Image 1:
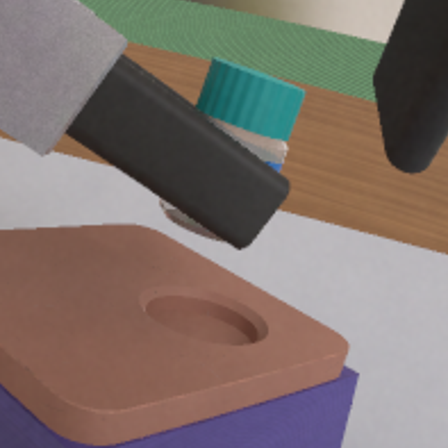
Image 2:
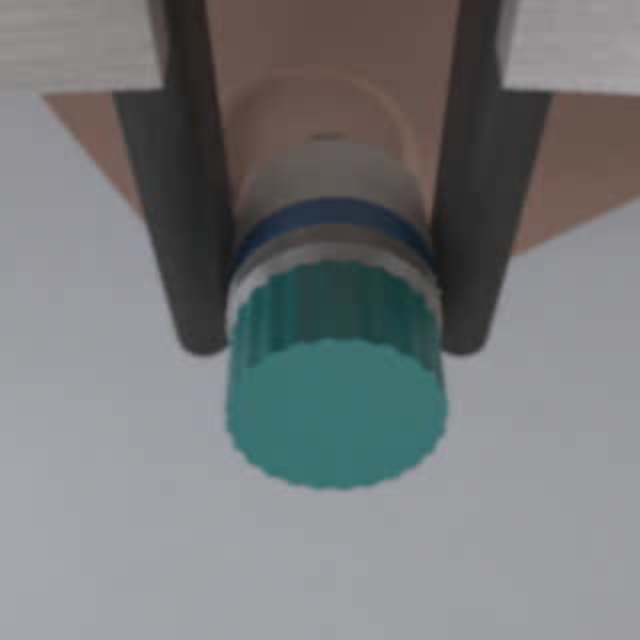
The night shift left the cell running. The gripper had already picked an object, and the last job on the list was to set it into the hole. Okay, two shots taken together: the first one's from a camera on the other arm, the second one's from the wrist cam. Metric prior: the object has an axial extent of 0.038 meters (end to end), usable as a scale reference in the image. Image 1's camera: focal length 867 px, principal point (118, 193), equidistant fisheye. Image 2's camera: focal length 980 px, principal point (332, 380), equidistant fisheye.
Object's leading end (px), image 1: (204, 226)
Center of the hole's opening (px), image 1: (204, 313)
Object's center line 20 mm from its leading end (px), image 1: (233, 147)
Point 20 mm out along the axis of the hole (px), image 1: (225, 237)
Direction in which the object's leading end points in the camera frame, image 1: [-0.32, 0.92, 0.23]
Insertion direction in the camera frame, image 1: [-0.22, 0.94, 0.27]
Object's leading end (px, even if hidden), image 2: (331, 204)
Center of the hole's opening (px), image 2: (311, 165)
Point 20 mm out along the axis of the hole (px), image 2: (308, 232)
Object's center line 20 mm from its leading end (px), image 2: (333, 304)
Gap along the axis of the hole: 21.0 mm
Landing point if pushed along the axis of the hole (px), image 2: (331, 136)
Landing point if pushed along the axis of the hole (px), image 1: (182, 305)
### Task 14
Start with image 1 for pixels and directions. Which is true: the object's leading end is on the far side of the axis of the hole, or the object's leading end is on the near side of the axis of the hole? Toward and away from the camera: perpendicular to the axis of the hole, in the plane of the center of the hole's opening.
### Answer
Far side
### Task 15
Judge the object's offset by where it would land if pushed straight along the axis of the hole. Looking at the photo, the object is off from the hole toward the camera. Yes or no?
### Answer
No
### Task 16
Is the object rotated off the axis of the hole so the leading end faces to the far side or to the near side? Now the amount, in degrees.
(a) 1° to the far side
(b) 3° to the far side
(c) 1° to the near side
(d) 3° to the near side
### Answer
d
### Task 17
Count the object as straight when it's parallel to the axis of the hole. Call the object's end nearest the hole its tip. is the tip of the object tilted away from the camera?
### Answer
no
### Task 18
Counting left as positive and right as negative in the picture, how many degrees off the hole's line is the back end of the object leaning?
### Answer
-5°
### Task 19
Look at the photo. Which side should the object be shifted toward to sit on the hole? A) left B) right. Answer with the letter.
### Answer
B
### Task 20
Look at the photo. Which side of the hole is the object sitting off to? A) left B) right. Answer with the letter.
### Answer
A
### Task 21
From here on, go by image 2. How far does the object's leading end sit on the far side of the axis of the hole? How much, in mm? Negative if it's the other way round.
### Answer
-4.9
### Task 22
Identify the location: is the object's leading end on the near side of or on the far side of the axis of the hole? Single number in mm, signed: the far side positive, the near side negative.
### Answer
-4.9
